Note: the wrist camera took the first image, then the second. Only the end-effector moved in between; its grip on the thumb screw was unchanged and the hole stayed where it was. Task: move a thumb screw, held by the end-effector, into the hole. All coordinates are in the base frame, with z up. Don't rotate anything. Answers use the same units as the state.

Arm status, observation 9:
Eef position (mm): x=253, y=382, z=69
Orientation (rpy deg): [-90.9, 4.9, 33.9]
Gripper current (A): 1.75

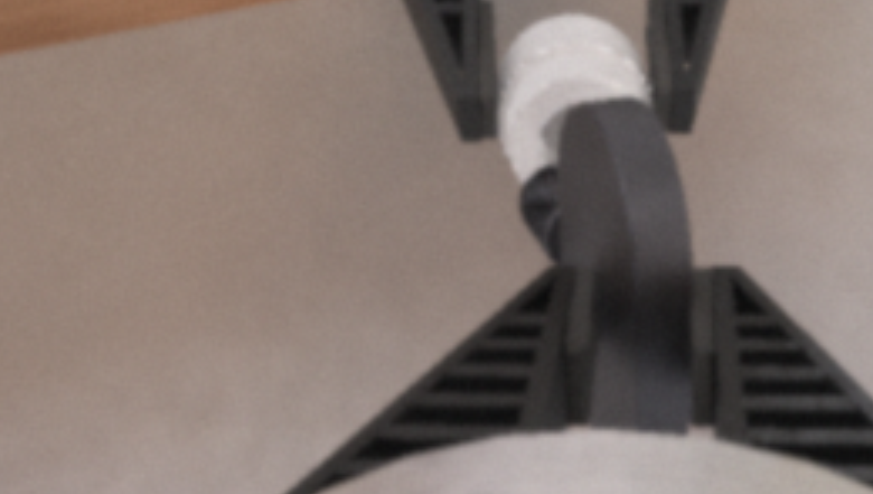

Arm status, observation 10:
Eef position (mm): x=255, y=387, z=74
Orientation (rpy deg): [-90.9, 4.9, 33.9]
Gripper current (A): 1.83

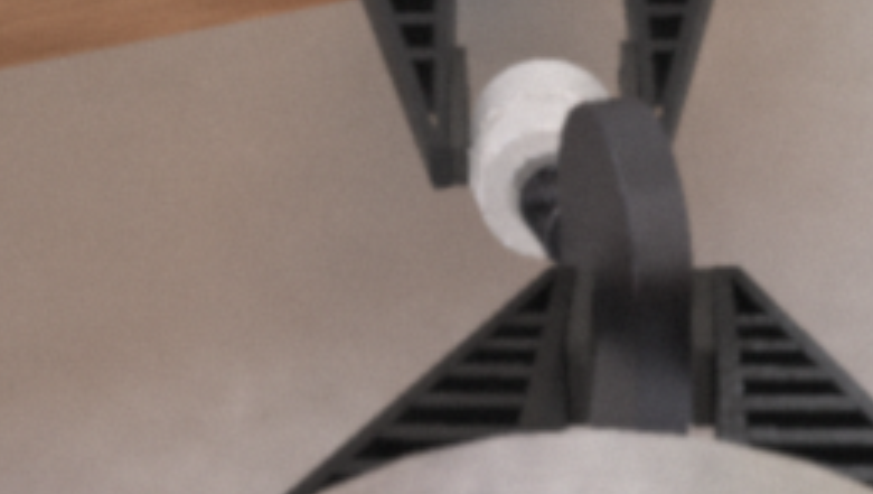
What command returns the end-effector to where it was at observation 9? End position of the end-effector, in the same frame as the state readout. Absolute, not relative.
x=253, y=382, z=69

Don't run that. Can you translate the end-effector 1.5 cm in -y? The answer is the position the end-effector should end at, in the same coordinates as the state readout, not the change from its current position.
x=255, y=372, z=74
